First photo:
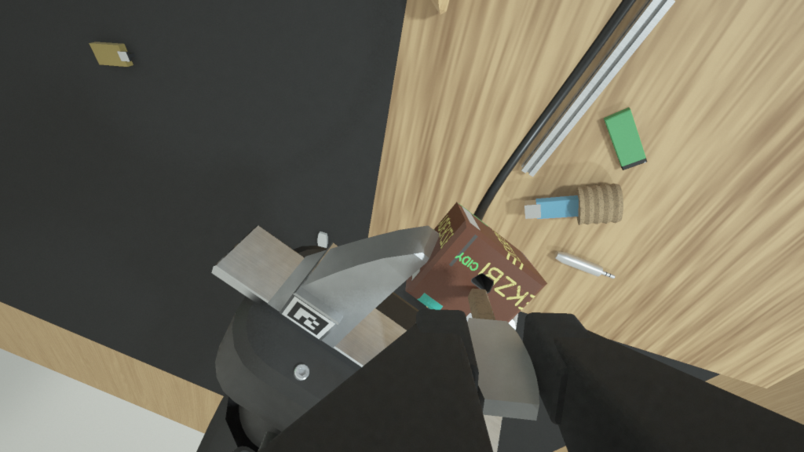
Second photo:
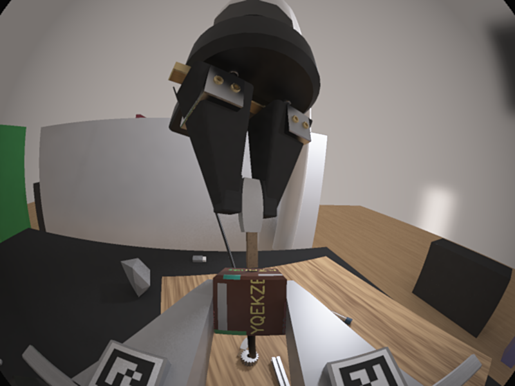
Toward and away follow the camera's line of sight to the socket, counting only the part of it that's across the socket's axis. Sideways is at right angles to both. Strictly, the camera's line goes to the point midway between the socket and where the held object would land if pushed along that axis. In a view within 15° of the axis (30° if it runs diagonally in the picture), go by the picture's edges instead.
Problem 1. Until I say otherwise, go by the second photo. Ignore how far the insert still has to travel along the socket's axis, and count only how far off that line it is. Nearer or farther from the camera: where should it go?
farther
